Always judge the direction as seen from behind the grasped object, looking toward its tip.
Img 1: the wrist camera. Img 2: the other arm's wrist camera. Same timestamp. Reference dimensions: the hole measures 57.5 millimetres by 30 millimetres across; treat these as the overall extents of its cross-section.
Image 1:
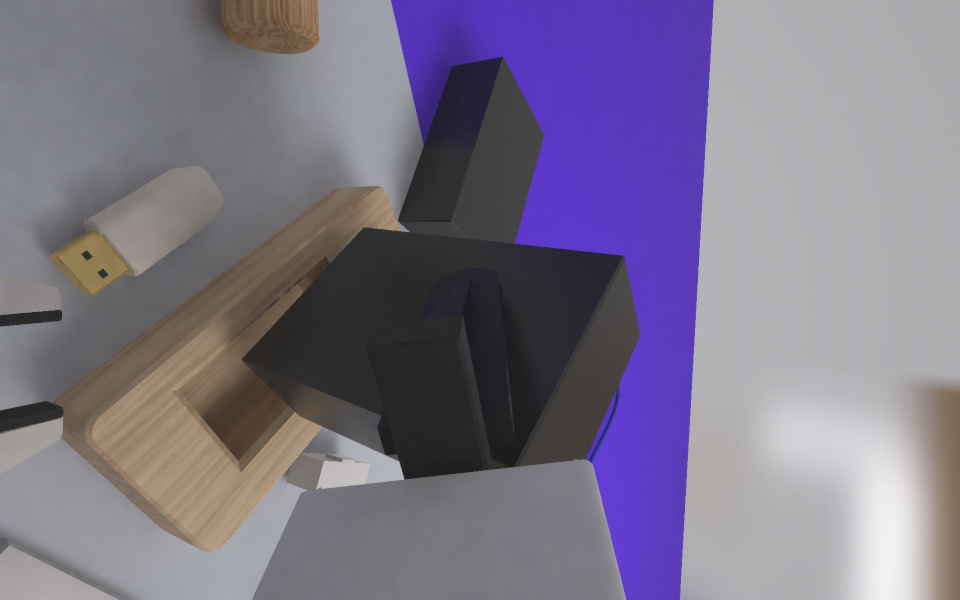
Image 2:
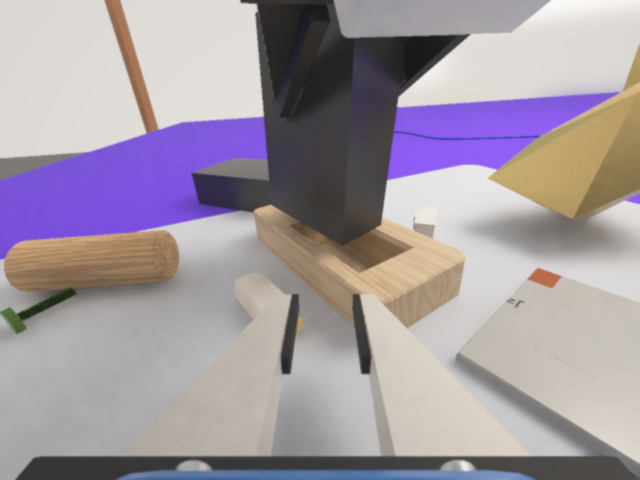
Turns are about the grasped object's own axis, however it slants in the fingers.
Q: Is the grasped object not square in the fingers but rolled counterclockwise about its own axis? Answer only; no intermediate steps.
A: Yes
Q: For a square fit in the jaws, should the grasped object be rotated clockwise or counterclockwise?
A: Clockwise
